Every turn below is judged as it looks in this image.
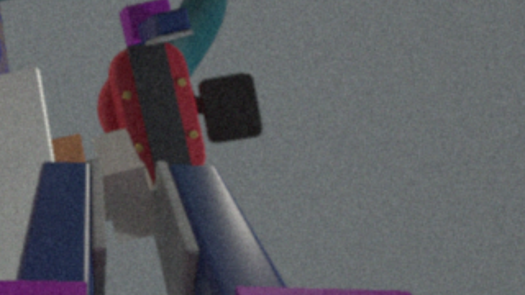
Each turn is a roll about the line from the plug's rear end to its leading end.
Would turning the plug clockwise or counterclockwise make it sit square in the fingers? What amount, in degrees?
15 deg clockwise
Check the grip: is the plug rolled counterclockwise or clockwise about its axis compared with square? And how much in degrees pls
15 deg counterclockwise
